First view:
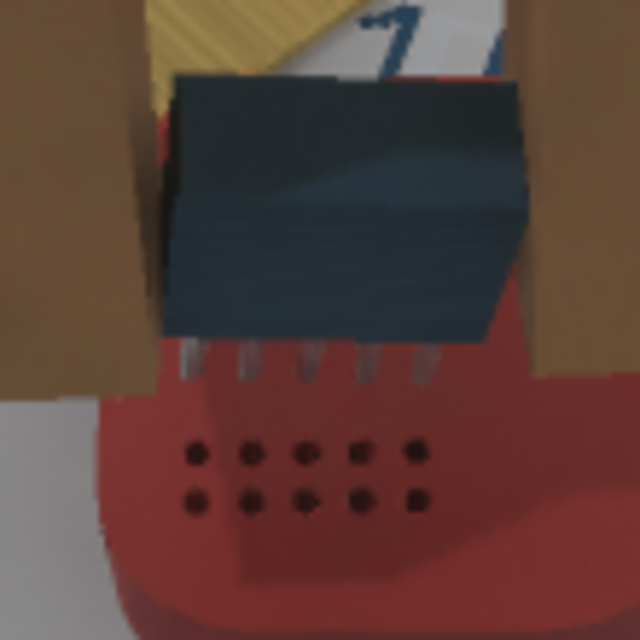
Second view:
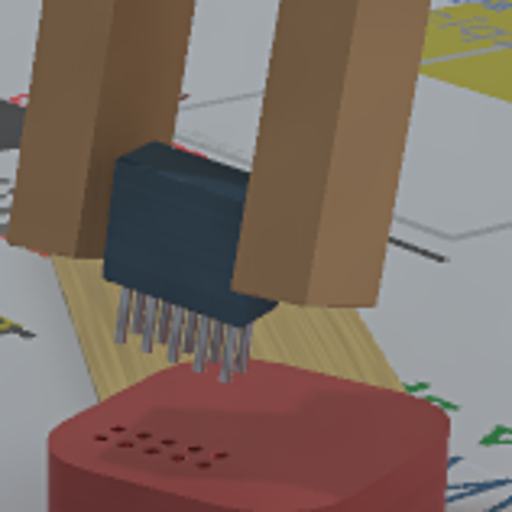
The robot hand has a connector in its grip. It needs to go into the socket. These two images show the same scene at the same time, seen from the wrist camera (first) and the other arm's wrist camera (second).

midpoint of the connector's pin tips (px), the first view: (305, 348)
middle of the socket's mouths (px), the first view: (305, 476)
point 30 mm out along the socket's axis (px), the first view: (291, 215)
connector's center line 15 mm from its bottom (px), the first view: (334, 214)
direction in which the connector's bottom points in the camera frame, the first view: [-0.09, 0.49, 0.87]
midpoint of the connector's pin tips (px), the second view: (180, 356)
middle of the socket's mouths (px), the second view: (159, 446)
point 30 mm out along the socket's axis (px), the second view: (164, 192)
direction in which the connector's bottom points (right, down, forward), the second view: [-0.12, 0.85, 0.51]
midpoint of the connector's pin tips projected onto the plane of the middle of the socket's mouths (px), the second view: (178, 436)
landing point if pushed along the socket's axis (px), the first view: (308, 425)
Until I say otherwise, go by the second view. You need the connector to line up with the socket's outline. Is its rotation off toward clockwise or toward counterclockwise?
It's off toward counterclockwise.
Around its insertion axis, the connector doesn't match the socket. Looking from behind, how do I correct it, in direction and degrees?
Clockwise by 2°
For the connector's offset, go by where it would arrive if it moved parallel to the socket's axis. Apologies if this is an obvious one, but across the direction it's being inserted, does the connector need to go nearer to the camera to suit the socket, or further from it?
nearer
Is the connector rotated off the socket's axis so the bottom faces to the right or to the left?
left
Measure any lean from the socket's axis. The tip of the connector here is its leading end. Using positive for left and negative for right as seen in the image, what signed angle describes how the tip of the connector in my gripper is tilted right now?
6°
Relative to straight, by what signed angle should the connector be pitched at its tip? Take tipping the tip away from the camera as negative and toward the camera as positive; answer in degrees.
+5°
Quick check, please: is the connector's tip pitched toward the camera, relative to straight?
No
